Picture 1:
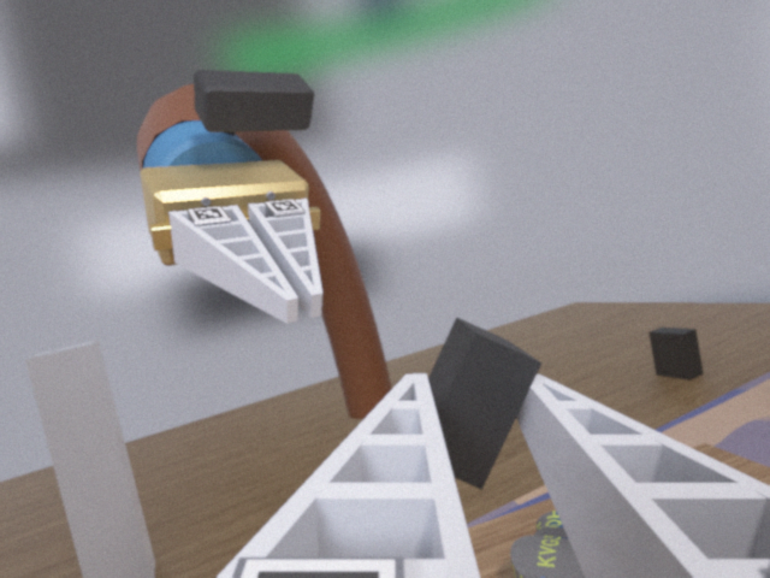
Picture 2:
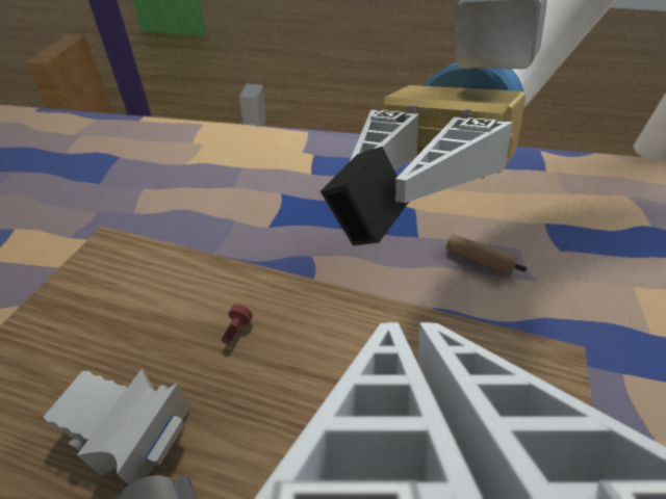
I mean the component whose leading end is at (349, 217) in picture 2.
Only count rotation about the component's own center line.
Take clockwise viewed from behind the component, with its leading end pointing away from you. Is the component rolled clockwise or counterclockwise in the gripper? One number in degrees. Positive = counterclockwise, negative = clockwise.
-24

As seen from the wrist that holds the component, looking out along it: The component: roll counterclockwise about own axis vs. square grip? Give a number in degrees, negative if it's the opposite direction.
-24

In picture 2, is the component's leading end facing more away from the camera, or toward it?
toward
